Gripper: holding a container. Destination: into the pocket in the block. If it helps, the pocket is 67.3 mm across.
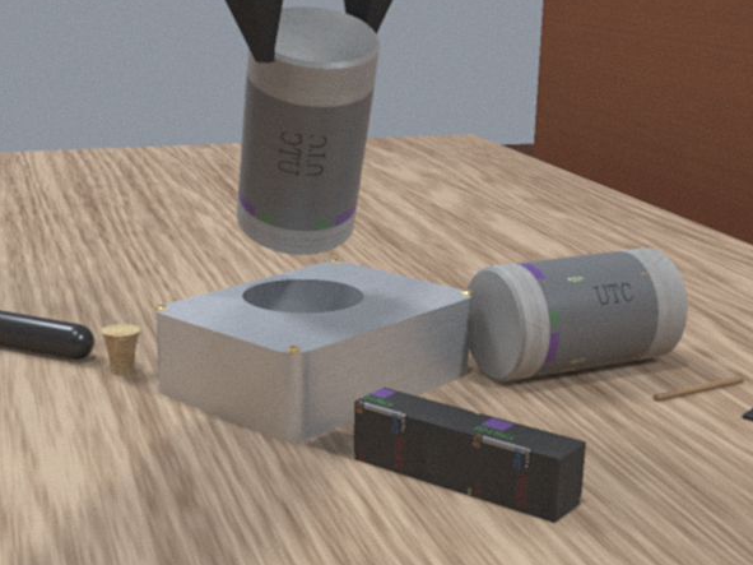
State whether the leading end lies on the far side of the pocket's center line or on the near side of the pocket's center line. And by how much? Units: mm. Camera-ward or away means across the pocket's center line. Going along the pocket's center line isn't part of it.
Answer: Can't tell exactly from this view: somewhere between 3.0 mm to the near side and 8.0 mm to the far side. A closer look or another angle would help.
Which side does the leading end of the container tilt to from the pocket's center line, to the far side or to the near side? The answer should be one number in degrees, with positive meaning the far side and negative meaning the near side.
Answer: 21
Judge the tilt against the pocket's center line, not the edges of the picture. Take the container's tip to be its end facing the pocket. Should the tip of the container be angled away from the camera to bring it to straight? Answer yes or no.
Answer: no
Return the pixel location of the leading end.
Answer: (294, 222)
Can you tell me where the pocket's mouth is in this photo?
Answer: (303, 295)
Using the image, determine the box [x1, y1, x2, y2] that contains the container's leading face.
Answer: [239, 192, 349, 255]
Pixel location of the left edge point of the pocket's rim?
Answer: (242, 295)
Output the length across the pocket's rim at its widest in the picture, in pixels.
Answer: 121
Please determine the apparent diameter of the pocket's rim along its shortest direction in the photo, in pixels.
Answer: 34
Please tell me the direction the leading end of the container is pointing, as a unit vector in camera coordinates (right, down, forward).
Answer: [-0.10, 0.76, 0.64]
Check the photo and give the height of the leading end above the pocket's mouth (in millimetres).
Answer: 40.7
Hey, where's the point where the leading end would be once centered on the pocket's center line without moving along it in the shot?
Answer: (303, 222)
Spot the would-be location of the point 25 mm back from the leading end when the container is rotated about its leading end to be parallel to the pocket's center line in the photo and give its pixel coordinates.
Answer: (295, 176)
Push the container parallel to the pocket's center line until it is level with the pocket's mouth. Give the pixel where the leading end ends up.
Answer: (294, 295)
